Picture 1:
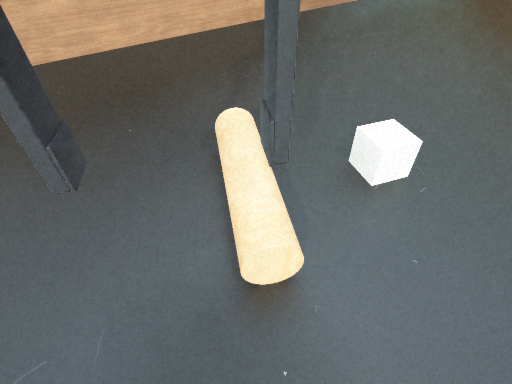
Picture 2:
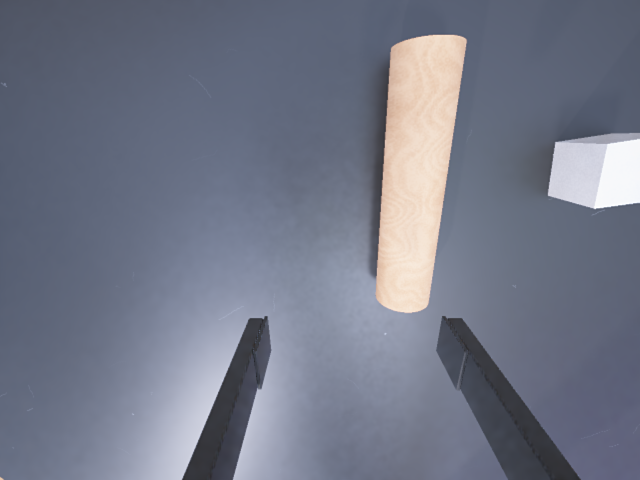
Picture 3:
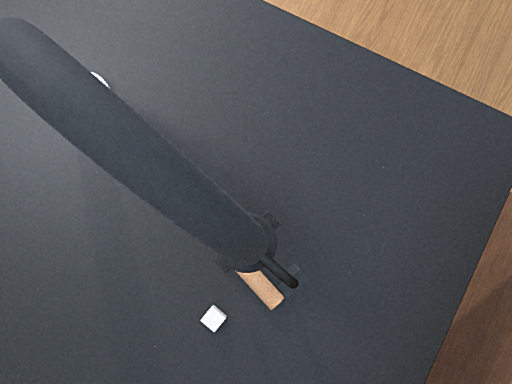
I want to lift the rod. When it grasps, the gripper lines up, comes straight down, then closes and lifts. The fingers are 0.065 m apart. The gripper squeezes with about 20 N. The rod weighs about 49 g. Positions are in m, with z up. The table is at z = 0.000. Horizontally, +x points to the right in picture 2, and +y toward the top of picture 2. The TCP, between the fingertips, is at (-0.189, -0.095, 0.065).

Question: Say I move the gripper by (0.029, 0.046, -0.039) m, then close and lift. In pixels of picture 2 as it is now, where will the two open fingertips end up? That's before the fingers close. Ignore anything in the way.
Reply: (342, 194) and (486, 193)

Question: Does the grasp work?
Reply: No.

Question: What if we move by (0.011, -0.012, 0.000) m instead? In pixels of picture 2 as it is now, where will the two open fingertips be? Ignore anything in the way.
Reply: (297, 357) and (460, 358)

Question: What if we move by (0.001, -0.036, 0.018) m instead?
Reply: (269, 444) and (445, 446)

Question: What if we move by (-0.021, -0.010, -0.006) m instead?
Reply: (224, 343) and (378, 343)

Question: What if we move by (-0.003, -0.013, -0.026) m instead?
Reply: (275, 319) and (407, 319)

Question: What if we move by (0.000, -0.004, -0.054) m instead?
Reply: (288, 275) and (401, 274)

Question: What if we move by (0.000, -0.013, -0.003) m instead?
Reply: (273, 355) and (431, 355)

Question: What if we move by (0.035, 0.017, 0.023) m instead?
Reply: (371, 342) and (603, 342)
